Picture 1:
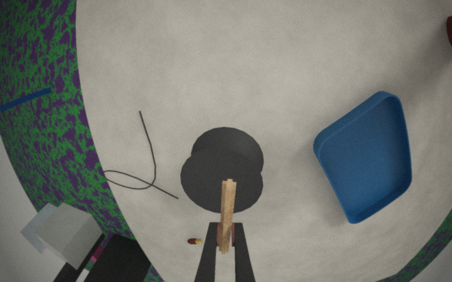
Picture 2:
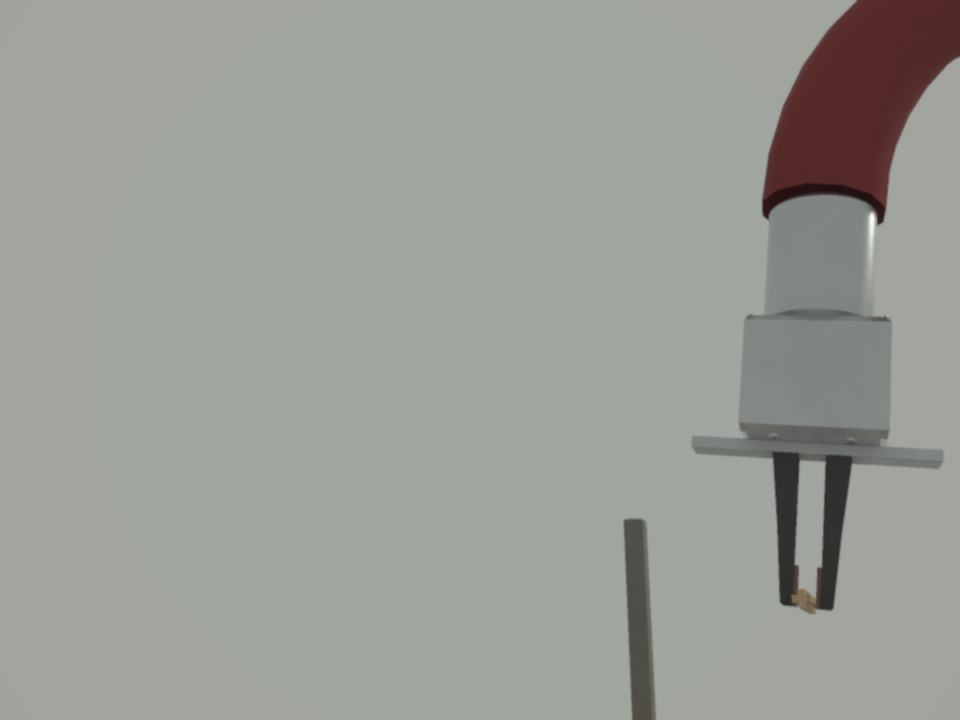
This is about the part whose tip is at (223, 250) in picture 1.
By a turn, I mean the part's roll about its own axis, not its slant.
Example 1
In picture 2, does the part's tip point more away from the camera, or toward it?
Toward

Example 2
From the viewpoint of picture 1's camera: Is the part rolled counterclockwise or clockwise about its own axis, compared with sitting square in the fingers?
Clockwise

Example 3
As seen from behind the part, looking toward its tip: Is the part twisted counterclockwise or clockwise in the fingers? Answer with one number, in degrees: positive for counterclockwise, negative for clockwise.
-7
